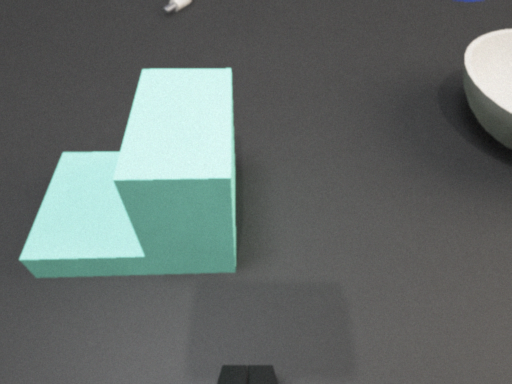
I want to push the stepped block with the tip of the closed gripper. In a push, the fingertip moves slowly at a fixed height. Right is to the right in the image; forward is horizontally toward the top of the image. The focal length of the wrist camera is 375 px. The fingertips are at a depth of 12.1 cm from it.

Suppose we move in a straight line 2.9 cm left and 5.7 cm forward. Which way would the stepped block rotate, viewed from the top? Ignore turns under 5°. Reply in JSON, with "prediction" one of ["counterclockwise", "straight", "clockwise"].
{"prediction": "straight"}
